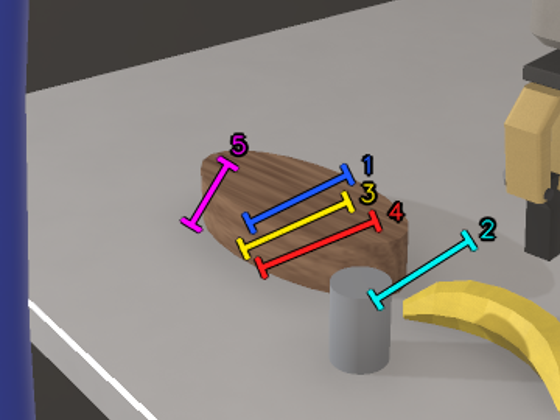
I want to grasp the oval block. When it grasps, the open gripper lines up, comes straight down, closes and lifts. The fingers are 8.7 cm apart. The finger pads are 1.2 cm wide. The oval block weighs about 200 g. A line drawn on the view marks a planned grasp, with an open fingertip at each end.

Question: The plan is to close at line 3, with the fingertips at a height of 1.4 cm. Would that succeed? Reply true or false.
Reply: true
